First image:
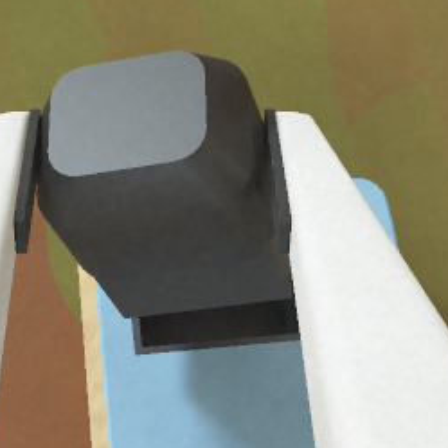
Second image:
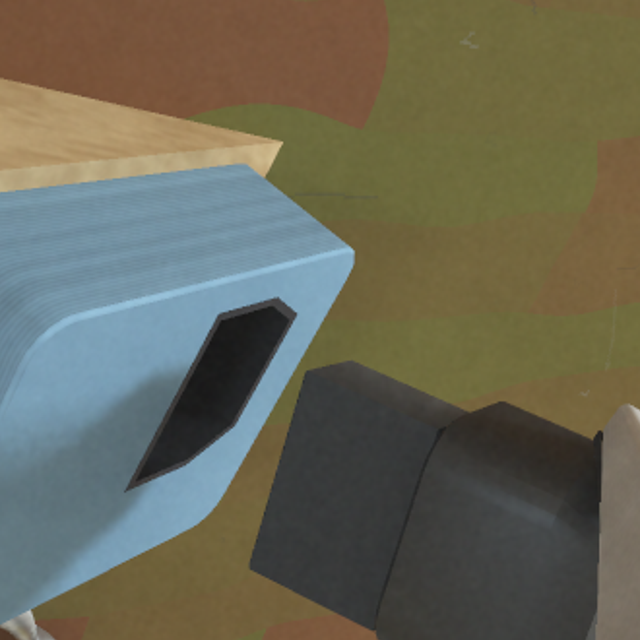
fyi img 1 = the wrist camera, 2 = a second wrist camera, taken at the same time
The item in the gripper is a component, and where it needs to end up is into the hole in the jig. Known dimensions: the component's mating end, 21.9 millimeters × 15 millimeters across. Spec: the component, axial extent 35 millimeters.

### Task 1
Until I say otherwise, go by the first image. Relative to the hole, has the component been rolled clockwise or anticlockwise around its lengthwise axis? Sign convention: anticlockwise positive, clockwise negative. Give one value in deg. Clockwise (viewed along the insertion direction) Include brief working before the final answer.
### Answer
Across its tip, its midline runs from [125, 267] to [288, 245]
Matched to the hole, that would run from [125, 274] to [287, 238]
So it's rolled about 6° clockwise
Final answer: -6

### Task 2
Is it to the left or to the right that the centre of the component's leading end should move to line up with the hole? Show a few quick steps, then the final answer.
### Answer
Tip at [205, 256], hole at [215, 290]
Gap along the axis ≈ 13.8 mm
Pushed straight in, it lands at [202, 303]
Its miss has a component of 11.9 px to the left
Scale that way ≈ 7.17 px/mm
Offset = 11.9 / 7.17 = 1.7 mm
Final answer: Right

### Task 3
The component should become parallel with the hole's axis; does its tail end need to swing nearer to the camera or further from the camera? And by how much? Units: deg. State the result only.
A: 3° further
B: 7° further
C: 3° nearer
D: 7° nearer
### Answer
A

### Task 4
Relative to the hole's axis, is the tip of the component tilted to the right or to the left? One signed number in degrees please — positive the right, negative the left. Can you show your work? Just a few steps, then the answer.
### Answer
Tip at [205, 256]
30 mm back along its center line: [140, 137]
If it were straight, that would be at [215, 126]
The difference has a component of 74.3 px to the left
At about 9.08 px/mm, that's 74.3 / 9.08 = 8.2 mm
Its tail end leans asin(8.2 / 30) = 16° that way, so its tip points to the right
Final answer: 16

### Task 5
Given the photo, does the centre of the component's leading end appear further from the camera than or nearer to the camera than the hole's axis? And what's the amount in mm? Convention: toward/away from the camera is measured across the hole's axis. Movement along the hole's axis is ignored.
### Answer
Nearer, 2.2 mm

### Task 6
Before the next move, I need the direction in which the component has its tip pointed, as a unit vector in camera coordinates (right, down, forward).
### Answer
[0.28, 0.50, 0.82]

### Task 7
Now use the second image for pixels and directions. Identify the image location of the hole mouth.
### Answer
[220, 387]

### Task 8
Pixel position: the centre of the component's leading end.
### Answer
[313, 457]

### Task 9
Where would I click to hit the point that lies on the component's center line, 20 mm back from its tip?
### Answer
[479, 535]

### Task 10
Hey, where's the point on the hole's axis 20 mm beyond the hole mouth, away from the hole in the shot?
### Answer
[357, 503]

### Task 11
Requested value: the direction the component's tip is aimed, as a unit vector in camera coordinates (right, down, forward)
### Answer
[-0.88, -0.38, 0.28]

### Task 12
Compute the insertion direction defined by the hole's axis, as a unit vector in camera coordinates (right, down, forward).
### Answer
[-0.77, -0.61, 0.18]

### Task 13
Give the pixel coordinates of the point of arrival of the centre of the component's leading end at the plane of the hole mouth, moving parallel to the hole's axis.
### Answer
[217, 376]
